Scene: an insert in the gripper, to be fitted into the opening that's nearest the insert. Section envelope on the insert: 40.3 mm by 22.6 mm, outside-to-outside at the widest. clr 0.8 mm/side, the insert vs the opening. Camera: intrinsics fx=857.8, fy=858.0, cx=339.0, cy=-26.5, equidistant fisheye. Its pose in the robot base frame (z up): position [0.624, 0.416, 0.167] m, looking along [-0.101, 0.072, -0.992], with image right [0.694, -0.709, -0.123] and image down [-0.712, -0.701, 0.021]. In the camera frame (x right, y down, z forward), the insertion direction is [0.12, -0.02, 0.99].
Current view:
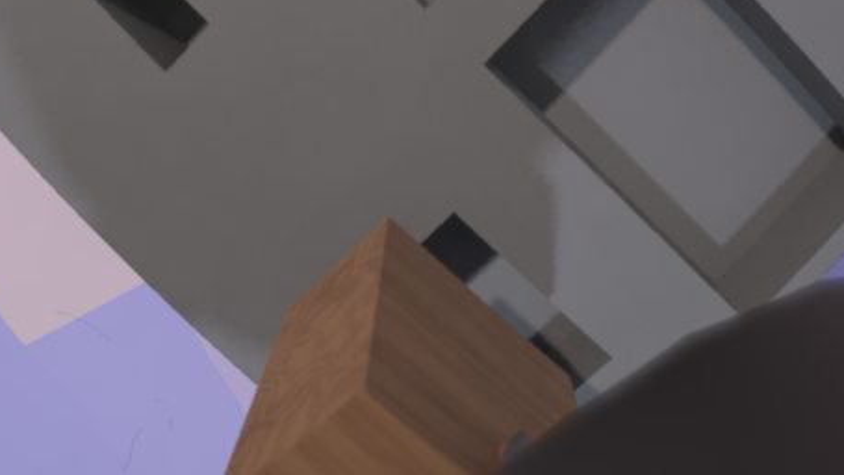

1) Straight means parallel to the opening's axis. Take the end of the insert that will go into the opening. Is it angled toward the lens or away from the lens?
Toward the lens

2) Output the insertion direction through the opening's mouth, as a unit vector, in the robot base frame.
[0.00, 0.00, -1.00]

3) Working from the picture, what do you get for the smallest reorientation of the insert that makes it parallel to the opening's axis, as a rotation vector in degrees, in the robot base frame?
[-2, 0, 0]

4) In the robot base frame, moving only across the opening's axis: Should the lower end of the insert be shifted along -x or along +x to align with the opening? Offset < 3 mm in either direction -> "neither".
neither

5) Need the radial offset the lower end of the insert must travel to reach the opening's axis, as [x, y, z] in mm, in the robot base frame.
[2.3, -11.8, 0.0]

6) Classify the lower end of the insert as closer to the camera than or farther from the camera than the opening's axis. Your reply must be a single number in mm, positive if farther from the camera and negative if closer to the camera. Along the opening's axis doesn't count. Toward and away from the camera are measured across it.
-7.2

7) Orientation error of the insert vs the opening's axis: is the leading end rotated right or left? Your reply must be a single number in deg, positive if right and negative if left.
-1

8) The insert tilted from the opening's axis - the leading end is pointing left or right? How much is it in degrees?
Left, 1°

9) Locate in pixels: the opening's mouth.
(487, 332)

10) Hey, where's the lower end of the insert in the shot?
(430, 346)

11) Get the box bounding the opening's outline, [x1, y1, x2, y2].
[357, 211, 612, 439]

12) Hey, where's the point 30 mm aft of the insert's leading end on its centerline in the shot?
(429, 453)

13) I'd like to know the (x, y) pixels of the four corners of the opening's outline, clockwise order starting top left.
(357, 301), (453, 211), (612, 357), (516, 439)

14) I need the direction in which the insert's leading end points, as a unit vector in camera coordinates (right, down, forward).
[0.10, -0.05, 0.99]

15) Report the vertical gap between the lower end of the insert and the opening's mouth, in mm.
19.7 mm

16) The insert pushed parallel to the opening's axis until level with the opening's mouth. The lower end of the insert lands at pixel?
(432, 298)

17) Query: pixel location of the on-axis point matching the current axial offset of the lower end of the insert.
(492, 383)
